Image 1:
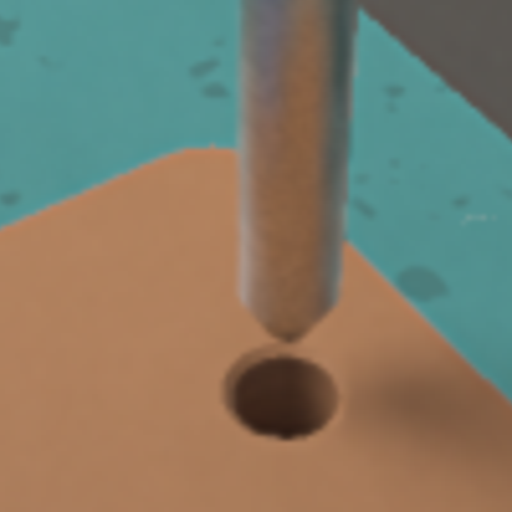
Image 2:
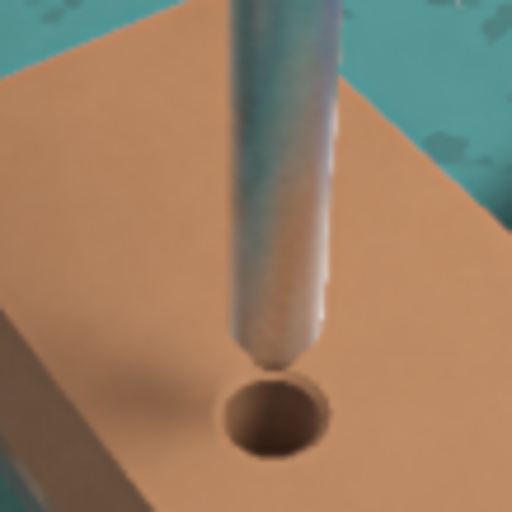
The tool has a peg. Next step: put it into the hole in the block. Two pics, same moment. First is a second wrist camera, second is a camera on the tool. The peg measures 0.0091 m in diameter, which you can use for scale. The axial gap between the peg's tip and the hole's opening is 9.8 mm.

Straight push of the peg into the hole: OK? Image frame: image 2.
Yes. It's lined up and straight, so slide it straight in.
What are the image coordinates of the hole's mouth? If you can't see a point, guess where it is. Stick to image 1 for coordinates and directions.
[286, 391]
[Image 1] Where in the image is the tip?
[288, 325]
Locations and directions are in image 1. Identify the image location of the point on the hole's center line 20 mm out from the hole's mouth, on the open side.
[290, 250]
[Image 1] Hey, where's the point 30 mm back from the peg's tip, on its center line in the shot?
[296, 82]
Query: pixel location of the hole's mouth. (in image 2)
[271, 413]
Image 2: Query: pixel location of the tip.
[273, 356]
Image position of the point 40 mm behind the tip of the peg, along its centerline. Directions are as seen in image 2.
[283, 57]
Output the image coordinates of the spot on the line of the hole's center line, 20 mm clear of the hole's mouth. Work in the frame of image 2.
[275, 290]
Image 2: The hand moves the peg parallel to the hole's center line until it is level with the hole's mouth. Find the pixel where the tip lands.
[271, 413]
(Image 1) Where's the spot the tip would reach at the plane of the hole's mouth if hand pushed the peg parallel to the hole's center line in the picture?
[286, 391]
